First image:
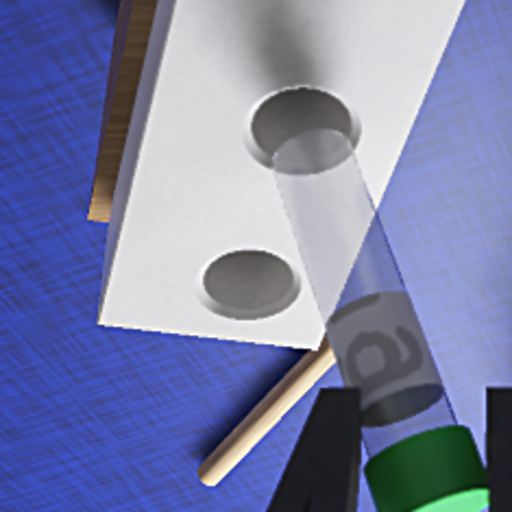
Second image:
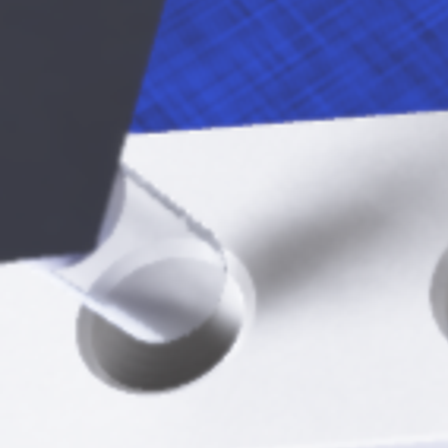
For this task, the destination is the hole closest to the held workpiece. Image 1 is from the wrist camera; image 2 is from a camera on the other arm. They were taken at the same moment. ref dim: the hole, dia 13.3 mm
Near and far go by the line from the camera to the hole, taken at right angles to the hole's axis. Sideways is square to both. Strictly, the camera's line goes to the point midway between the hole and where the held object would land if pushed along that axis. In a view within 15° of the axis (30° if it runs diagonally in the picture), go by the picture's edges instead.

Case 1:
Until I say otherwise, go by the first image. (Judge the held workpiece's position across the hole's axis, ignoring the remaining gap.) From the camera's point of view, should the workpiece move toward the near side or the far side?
Toward the far side.
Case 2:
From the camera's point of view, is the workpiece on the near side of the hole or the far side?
The near side.
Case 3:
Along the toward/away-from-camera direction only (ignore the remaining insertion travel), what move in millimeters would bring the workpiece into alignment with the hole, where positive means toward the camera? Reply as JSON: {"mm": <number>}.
{"mm": -1}
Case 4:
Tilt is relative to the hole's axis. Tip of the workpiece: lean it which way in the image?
Right
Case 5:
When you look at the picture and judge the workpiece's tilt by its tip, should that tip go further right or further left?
The tip should go further right.
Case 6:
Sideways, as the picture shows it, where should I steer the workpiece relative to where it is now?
Further left
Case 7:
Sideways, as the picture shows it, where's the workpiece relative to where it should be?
Too far right
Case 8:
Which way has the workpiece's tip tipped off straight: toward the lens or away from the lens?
Toward the lens, by 16°.
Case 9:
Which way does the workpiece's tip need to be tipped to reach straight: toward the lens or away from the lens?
Away from the lens, by 16°.
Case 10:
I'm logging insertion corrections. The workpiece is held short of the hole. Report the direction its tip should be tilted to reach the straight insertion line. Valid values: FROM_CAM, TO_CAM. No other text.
FROM_CAM
